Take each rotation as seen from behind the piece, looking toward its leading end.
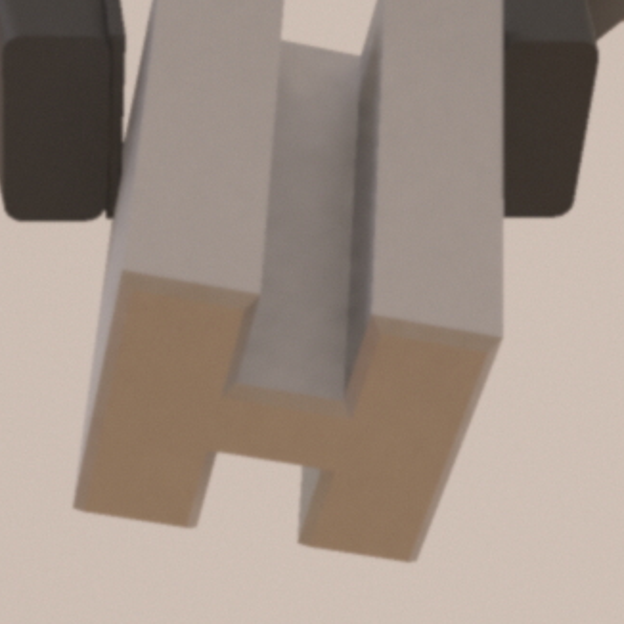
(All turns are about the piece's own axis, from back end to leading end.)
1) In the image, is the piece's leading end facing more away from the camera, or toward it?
toward
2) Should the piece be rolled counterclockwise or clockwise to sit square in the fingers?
clockwise
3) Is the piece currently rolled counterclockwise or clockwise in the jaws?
counterclockwise
